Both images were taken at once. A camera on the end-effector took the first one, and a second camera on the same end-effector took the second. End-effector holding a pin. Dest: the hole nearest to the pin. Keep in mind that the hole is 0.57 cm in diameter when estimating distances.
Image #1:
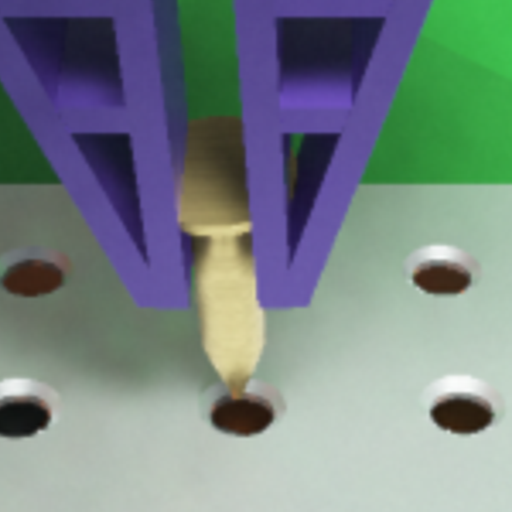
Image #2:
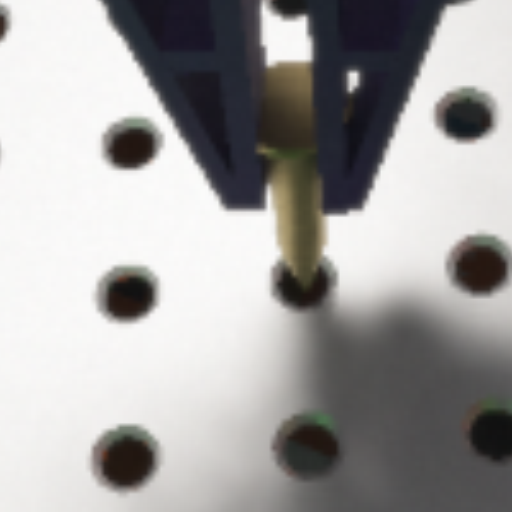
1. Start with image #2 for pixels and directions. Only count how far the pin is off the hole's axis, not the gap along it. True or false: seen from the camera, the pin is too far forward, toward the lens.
True

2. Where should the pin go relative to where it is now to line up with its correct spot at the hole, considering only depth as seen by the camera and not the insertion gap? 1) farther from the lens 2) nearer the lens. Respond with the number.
1

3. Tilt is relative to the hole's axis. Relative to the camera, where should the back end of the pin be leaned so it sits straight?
Toward the camera

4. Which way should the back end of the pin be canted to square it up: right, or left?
It should be canted left.
